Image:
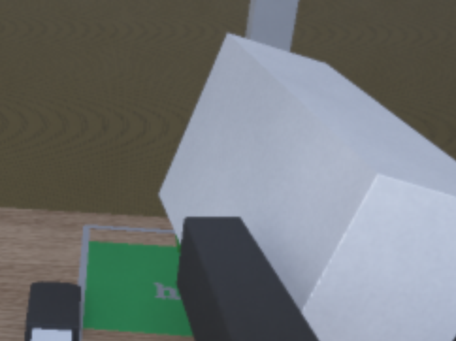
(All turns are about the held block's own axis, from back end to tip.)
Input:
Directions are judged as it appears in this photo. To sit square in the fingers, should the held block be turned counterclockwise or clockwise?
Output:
counterclockwise
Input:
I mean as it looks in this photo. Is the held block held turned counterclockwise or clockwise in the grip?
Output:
clockwise
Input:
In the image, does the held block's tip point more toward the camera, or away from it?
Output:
away
